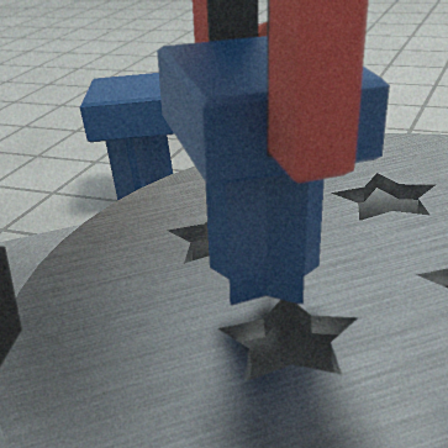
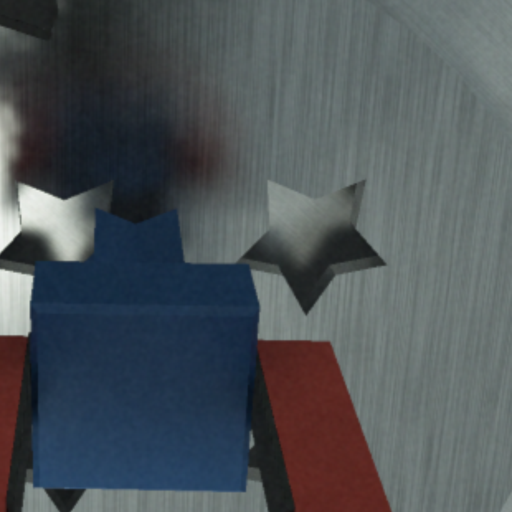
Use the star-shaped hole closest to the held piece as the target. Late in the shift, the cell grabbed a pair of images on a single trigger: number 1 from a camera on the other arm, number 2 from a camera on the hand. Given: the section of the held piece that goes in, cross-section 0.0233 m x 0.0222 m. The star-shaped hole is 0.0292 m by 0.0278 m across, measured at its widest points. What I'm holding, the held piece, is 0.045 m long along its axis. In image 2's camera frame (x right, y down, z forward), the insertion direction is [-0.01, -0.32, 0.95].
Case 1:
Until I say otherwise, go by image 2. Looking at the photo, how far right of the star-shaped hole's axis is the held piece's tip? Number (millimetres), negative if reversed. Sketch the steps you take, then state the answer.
Leading end at (134, 255), star-shaped hole at (64, 243)
Gap along the axis ≈ 6.2 mm
Pushed straight in, it lands at (132, 242)
Its miss has a component of 67.9 px right
Scale that way ≈ 5.38 px/mm
Offset = 67.9 / 5.38 = 12.6 mm
So: 12.6
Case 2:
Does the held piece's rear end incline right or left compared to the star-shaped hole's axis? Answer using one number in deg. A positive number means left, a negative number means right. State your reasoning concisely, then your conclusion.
Leading end at (134, 255)
30 mm back along its center line: (139, 346)
If it were straight, that would be at (148, 335)
The difference has a component of 9.7 px left
At about 6.52 px/mm, that's 9.7 / 6.52 = 1.5 mm
Its rear end leans asin(1.5 / 30) = 3° that way, so its leading end points right
So: 3
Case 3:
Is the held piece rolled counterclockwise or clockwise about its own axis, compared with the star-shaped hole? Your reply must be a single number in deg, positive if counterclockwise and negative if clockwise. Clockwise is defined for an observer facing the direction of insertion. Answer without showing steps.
0
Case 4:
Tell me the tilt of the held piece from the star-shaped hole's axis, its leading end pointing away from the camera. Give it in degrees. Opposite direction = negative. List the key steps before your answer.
Leading end at (134, 255)
30 mm back along its center line: (139, 346)
If it were straight, that would be at (148, 335)
The difference has a component of 10.4 px away from the camera
At about 5.8 px/mm, that's 10.4 / 5.8 = 1.8 mm
Its rear end leans asin(1.8 / 30) = 3° that way, so its leading end points towards the camera
So: -3
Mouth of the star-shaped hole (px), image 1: (289, 337)
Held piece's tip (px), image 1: (265, 279)
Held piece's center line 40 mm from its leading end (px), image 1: (265, 91)
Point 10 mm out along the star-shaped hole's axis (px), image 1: (286, 295)
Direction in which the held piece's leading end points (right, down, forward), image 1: [-0.01, 0.82, 0.57]
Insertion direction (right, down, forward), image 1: [0.07, 0.83, 0.55]
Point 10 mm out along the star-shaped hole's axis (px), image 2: (64, 265)
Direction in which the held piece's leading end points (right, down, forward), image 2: [0.04, -0.38, 0.92]
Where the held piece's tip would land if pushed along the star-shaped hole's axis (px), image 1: (267, 304)
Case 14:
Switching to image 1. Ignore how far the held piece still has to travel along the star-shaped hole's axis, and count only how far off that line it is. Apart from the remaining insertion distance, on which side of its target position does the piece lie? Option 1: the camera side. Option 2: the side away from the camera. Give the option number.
2
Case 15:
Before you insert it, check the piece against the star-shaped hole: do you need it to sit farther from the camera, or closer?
Closer
